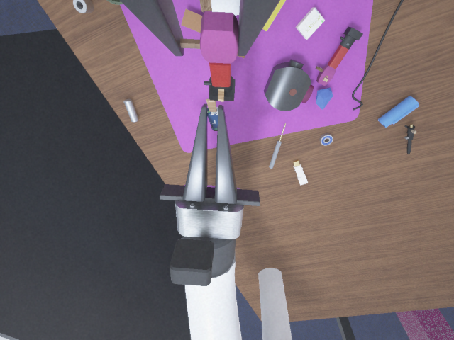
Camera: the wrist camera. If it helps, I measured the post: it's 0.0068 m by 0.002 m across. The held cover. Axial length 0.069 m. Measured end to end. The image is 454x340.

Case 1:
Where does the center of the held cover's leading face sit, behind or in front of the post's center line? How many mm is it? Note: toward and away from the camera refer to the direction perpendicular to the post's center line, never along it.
3.4 mm behind

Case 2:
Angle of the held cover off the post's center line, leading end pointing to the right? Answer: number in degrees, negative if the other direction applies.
0

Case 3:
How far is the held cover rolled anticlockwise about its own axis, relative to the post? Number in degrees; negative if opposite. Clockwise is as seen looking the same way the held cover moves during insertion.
1

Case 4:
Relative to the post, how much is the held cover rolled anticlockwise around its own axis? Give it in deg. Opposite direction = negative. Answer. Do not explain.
1

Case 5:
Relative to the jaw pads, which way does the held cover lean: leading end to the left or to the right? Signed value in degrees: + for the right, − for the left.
0

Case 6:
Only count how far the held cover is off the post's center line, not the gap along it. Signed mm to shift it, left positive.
9.0 mm

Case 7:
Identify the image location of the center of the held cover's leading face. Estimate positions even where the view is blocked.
(222, 92)

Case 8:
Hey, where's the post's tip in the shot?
(210, 99)

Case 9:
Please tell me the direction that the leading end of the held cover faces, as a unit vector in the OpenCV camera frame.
[0.00, 0.05, 1.00]

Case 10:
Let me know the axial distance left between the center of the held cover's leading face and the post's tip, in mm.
3.0

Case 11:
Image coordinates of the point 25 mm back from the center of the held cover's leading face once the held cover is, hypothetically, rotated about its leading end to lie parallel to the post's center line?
(221, 76)

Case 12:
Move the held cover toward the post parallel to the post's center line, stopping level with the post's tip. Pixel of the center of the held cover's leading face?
(222, 93)

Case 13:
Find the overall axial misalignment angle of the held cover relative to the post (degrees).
1
